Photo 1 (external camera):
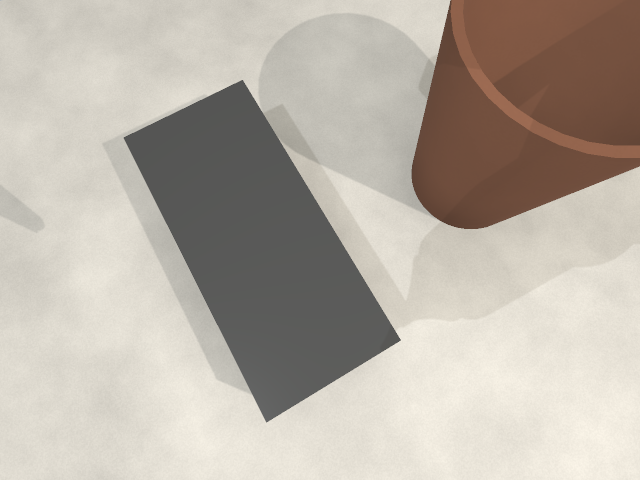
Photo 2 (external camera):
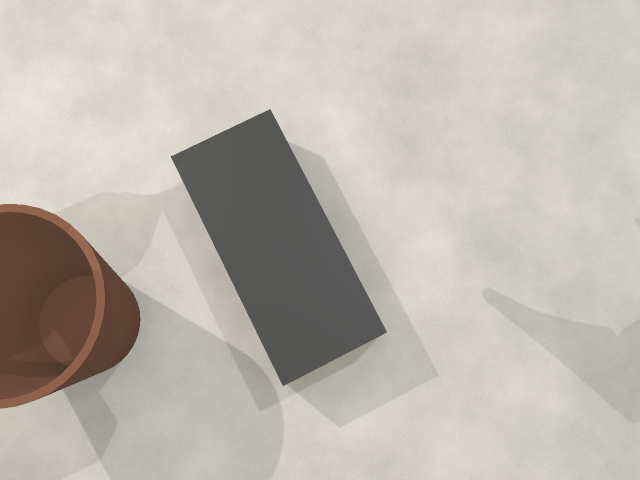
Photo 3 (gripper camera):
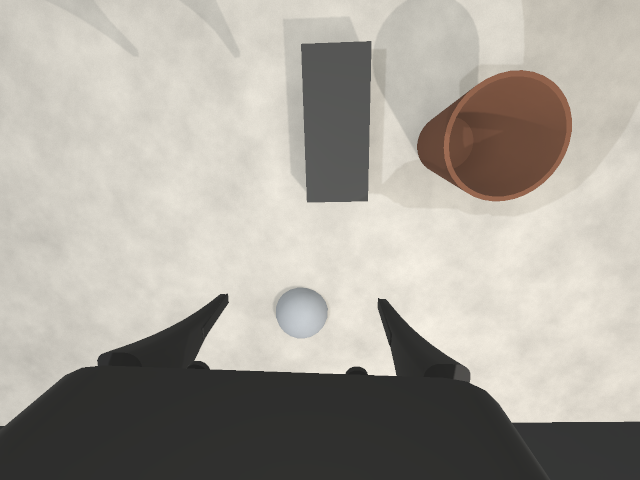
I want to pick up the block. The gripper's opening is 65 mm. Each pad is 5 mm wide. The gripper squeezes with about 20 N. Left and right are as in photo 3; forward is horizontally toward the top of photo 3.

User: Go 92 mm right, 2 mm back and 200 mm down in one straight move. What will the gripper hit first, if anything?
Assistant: Nothing
